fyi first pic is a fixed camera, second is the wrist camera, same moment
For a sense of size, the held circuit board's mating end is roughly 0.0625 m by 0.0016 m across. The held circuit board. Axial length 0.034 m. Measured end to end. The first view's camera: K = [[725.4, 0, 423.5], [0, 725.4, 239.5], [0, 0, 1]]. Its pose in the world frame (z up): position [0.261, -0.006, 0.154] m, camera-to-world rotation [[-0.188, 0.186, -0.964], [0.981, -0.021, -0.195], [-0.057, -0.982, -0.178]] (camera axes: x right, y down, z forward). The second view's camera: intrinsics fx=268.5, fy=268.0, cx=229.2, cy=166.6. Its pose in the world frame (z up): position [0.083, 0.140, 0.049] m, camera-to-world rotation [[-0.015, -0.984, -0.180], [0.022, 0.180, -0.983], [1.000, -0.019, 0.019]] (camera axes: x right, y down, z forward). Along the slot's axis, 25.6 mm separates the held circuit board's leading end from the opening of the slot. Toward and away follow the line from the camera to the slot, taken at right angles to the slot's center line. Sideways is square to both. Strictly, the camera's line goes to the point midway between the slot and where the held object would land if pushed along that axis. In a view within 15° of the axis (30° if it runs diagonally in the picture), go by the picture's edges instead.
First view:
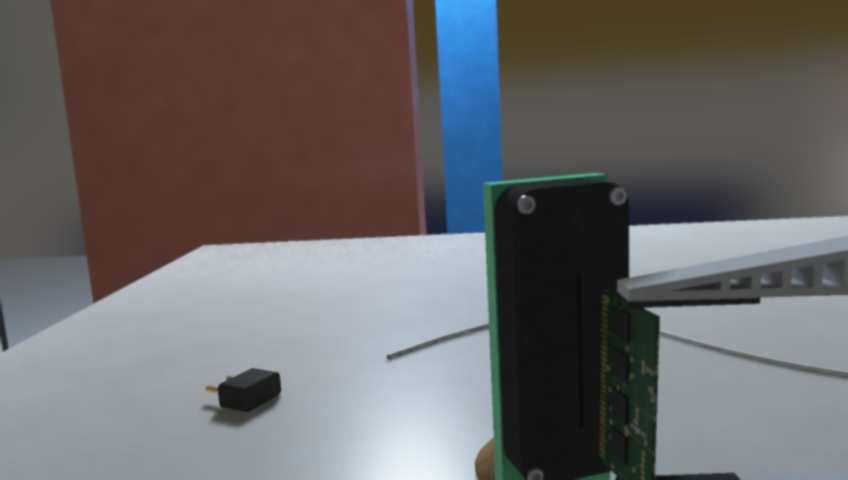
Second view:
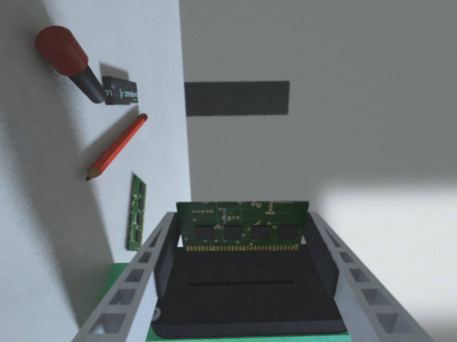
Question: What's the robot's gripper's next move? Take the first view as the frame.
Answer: Tilt the held circuit board's rear end 2° up in the image and 2° away from the camera, pivoting on its leading end. Shift the held circuit board 3 mm up in the image and 4 mm away from the camera. Then guide it straight in.
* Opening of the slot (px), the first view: [580, 352]
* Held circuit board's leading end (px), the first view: [602, 376]
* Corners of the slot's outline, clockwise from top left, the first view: [576, 275], [581, 274], [583, 426], [579, 427]
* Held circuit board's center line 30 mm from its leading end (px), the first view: [647, 409]
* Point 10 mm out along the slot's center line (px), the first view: [593, 360]
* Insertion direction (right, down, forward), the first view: [-0.28, -0.16, 0.95]
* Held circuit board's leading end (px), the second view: [241, 249]
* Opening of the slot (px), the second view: [240, 283]
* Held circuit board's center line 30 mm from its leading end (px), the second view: [242, 209]
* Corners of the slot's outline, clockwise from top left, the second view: [188, 283], [292, 280], [293, 283], [187, 286]
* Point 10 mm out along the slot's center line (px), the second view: [241, 273]
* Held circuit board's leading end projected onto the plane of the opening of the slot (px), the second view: [240, 275]
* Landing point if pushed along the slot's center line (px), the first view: [568, 354]
